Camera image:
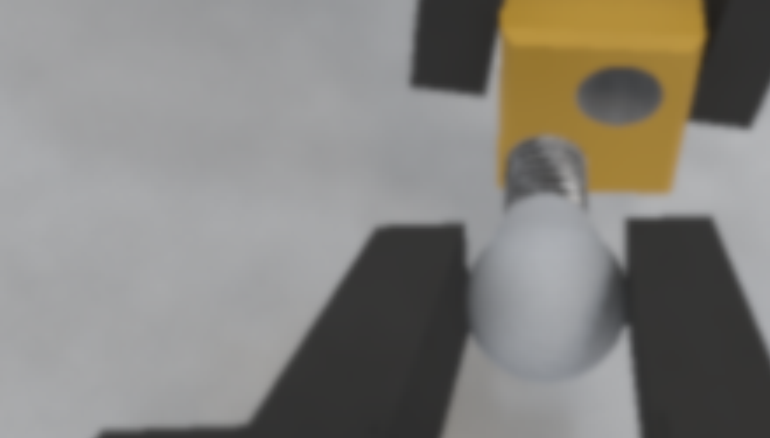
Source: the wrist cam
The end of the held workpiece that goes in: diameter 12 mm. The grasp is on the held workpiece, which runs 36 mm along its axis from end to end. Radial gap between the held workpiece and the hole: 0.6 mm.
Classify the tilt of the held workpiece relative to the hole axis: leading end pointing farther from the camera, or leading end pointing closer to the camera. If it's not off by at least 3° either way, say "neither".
farther
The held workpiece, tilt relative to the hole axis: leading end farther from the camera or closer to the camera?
farther
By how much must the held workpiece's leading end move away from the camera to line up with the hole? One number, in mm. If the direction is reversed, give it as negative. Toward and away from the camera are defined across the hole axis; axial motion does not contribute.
-2
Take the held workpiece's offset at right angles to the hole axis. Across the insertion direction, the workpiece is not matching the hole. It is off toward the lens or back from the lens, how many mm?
Back from the lens, 2 mm.
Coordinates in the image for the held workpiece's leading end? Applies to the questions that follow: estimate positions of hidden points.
(545, 162)
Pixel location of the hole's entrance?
(619, 96)
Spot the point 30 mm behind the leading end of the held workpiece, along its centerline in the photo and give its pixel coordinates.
(547, 328)
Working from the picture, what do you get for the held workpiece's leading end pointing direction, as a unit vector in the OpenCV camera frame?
[-0.06, -0.77, 0.64]
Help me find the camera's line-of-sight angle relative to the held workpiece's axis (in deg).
46°
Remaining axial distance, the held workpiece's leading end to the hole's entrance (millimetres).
11 mm
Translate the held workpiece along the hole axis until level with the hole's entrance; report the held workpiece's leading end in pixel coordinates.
(545, 105)
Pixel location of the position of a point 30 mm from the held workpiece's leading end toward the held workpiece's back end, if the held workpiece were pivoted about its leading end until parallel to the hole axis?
(546, 340)
